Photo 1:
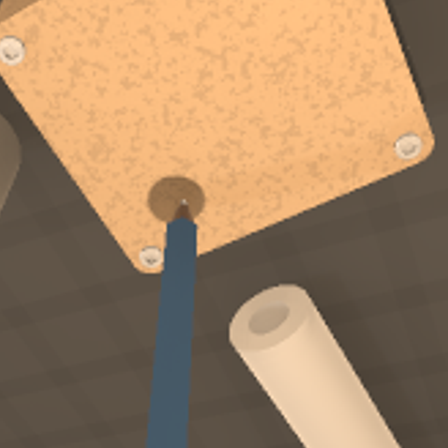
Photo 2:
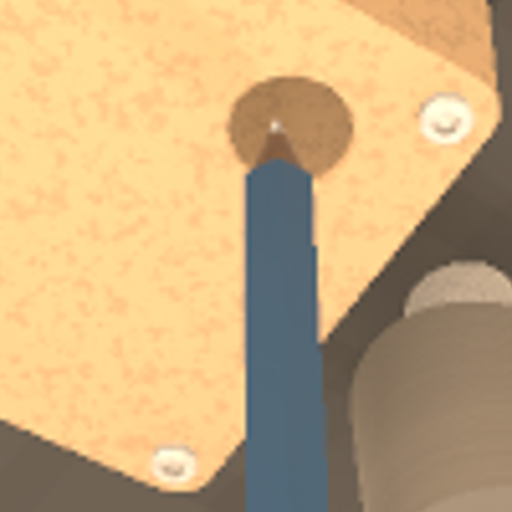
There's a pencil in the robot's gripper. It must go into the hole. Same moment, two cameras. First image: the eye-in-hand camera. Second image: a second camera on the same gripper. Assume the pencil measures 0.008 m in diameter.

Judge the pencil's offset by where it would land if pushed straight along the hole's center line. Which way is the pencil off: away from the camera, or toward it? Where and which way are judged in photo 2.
toward

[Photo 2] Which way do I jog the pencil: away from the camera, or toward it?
away

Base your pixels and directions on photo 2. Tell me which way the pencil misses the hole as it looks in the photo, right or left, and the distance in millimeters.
Left, 1.6 millimeters

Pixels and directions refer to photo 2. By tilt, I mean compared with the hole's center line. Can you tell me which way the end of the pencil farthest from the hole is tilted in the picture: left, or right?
Right

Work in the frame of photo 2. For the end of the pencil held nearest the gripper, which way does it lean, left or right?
right
